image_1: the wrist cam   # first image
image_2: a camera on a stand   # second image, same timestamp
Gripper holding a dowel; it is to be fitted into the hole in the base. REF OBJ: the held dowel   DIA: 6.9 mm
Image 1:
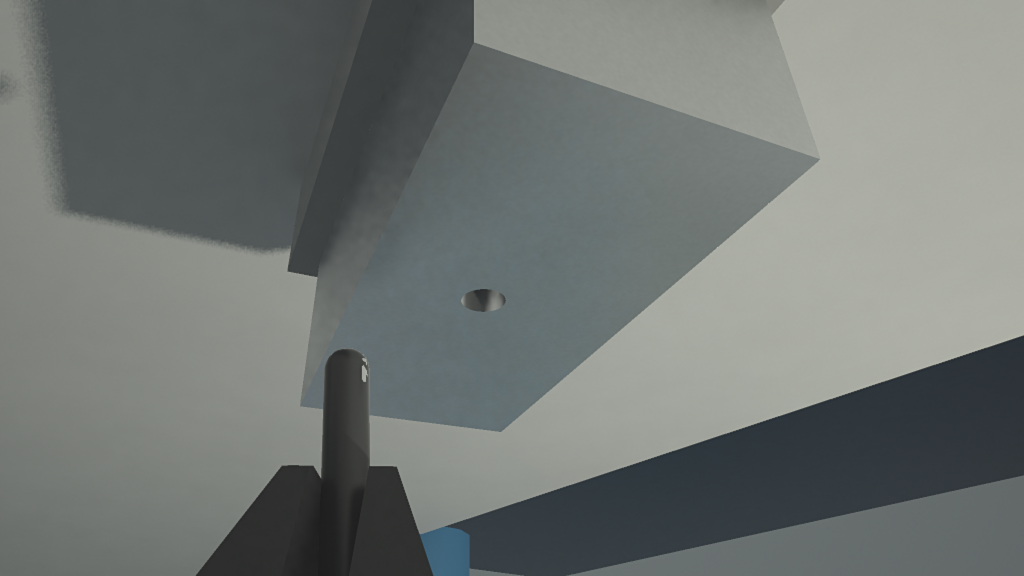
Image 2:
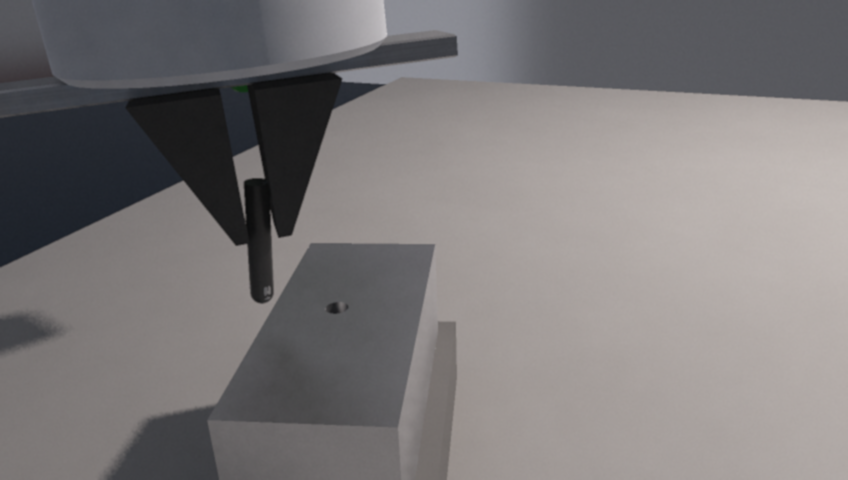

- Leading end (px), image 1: (347, 350)
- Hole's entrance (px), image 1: (483, 300)
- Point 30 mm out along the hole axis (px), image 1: (485, 483)
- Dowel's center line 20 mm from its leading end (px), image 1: (345, 473)
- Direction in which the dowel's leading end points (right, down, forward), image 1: [-0.11, -0.84, 0.53]
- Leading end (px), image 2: (262, 302)
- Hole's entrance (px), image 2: (336, 307)
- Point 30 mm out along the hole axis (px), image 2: (327, 218)
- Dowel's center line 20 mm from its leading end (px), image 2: (259, 239)
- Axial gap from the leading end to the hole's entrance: 7.6 mm
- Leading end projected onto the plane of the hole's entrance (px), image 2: (265, 324)
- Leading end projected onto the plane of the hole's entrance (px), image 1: (351, 309)

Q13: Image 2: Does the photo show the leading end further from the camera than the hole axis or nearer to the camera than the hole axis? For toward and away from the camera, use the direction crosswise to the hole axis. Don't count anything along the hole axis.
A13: Nearer

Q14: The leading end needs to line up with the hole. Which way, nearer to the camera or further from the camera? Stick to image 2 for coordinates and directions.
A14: Further

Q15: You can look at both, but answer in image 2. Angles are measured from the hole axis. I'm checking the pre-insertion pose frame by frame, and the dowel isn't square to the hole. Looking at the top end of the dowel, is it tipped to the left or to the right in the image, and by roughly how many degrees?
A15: To the right, about 5°
